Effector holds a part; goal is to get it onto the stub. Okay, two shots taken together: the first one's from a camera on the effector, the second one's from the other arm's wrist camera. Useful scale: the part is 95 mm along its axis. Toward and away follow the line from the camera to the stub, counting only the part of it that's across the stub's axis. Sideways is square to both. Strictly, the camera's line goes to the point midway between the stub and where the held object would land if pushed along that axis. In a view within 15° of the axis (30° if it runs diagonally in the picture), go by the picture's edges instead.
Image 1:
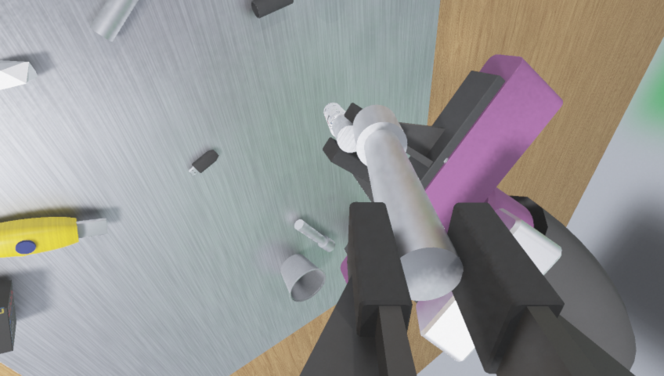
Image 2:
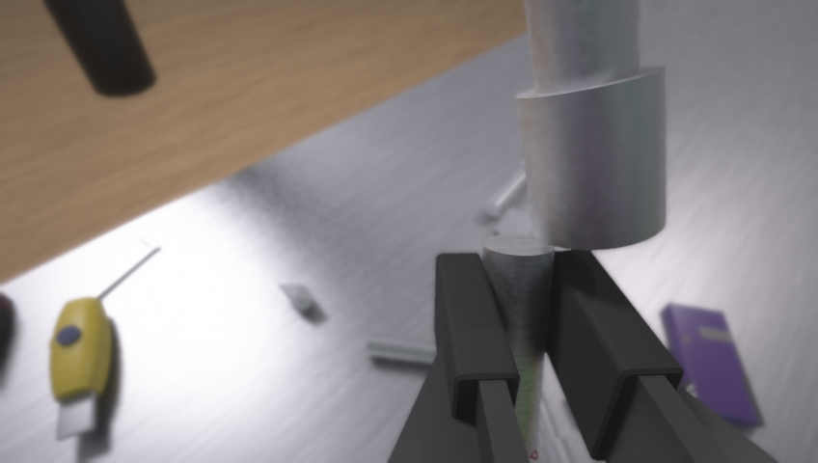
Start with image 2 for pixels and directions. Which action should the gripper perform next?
Tilt the part's rear end 10° right and 8° to the far side, pivoting on its leading end. Move the part 13 mm left and 1 mm to the far side. Then guide it straight on.
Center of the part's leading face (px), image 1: (374,126)
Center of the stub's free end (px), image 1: (350,139)
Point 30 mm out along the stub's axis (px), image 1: (359,152)
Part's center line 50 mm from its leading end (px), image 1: (392,177)
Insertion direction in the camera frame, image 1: [-0.06, -0.32, 0.95]
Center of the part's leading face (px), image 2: (594,224)
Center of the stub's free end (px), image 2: (517,243)
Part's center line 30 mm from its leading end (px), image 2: (582,36)
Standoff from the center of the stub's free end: 5 mm
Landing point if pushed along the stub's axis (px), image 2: (591,251)
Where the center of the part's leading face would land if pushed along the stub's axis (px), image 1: (373,124)
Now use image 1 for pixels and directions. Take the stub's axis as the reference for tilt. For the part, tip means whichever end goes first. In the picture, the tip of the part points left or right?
right
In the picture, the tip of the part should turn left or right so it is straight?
left
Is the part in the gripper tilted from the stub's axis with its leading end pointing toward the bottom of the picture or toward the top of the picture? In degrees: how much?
Up, 12°
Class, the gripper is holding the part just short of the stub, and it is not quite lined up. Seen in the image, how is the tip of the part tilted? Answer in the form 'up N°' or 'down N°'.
up 12°
